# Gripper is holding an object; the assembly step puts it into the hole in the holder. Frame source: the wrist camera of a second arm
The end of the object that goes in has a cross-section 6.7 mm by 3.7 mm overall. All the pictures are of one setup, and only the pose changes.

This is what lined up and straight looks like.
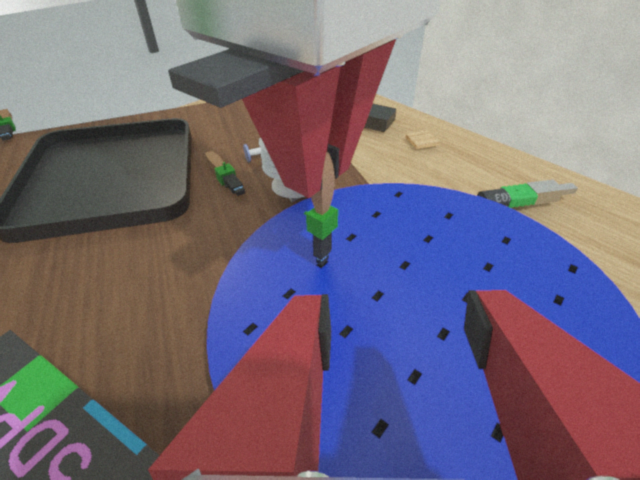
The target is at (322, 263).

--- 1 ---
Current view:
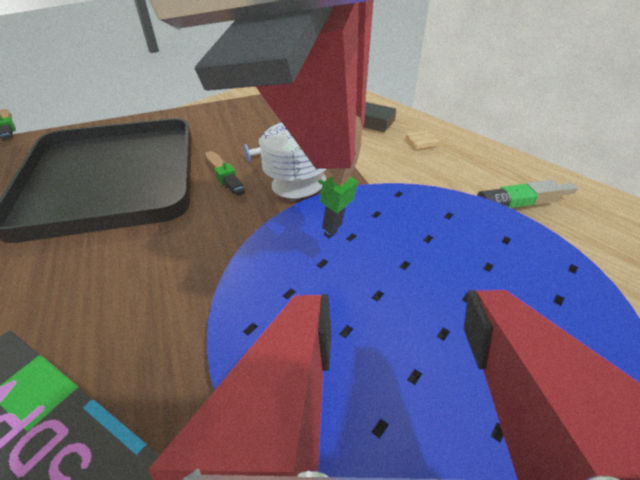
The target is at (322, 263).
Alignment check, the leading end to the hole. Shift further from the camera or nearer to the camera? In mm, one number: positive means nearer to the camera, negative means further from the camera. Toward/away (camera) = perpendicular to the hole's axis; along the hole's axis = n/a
-2.2
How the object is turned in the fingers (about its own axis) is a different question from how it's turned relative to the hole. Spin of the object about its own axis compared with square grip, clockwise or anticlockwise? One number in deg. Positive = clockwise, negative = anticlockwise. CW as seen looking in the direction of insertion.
27
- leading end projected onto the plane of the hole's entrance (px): (329, 266)

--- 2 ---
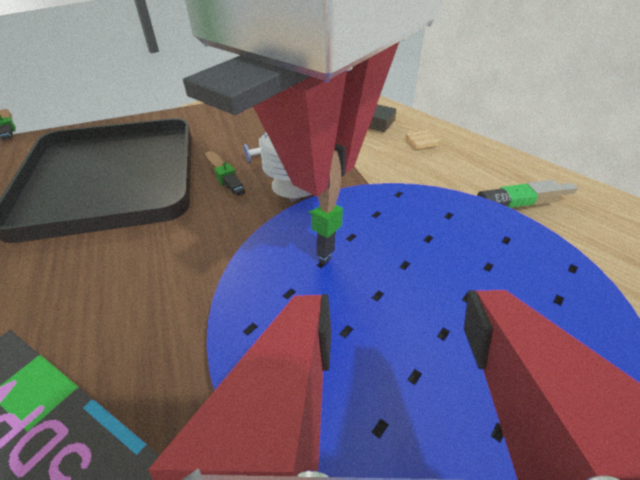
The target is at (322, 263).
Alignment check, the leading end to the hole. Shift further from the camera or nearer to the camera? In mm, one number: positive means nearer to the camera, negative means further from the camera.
2.1
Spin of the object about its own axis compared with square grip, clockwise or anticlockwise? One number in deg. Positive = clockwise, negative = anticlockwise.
0
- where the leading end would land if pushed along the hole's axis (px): (325, 260)

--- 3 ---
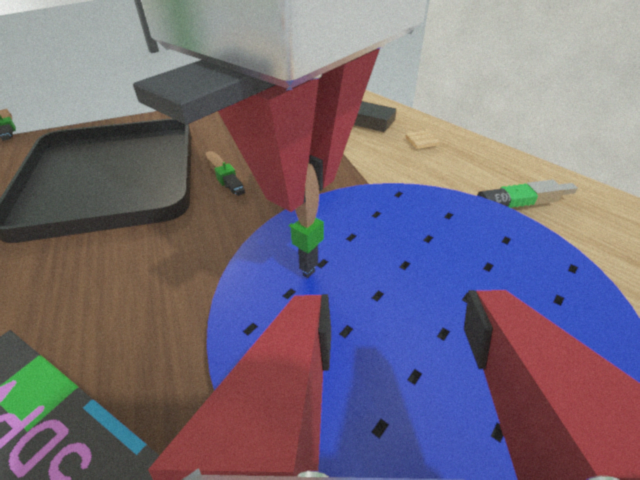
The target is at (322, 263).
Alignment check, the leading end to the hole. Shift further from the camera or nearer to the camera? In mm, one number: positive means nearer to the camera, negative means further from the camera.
-8.7
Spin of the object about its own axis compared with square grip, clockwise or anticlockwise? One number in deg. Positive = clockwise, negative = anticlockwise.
-1
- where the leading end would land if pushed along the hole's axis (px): (309, 275)

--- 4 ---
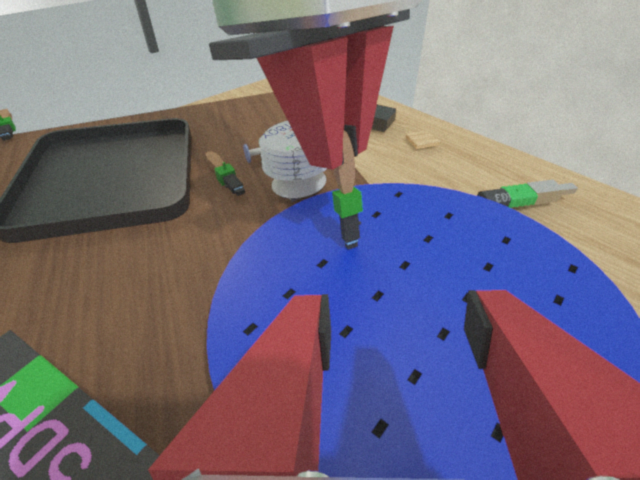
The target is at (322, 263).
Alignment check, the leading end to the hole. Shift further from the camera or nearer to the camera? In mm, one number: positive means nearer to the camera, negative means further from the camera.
13.4
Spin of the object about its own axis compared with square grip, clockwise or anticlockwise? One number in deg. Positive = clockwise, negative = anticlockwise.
27
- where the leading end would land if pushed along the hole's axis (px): (351, 247)

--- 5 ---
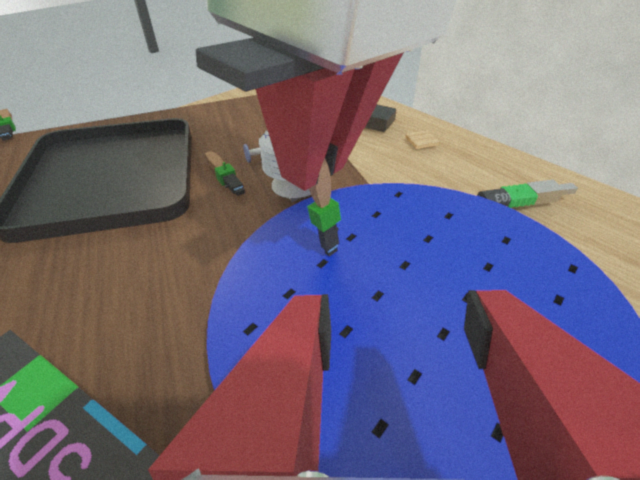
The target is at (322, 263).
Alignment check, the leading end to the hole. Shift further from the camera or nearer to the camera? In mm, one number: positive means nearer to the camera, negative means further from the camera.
8.1
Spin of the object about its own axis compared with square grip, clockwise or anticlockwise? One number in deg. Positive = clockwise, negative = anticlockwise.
13
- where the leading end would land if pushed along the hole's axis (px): (331, 253)
